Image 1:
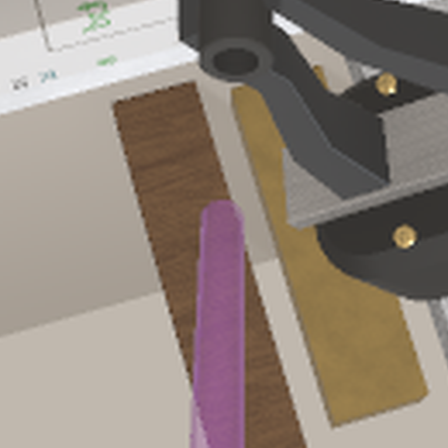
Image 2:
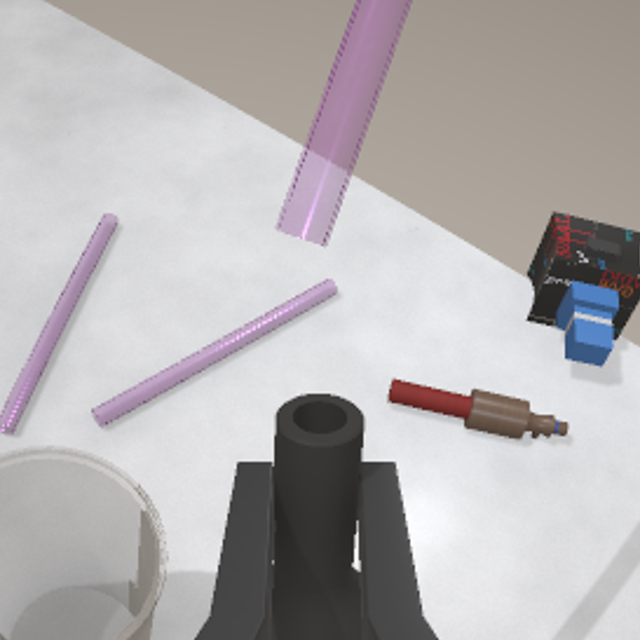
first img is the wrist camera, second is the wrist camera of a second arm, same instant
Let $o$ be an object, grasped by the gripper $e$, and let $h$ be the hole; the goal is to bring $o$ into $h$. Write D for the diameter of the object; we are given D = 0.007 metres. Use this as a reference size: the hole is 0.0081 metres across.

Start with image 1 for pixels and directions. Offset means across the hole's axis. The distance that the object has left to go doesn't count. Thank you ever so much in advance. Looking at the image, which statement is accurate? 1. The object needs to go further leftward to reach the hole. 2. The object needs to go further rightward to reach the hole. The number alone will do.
2

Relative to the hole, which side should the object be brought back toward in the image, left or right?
Right

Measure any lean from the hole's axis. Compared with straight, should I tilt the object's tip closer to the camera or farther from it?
Closer to the camera.

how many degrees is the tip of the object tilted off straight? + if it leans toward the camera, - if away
-30°

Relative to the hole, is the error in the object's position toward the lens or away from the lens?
Away from the lens
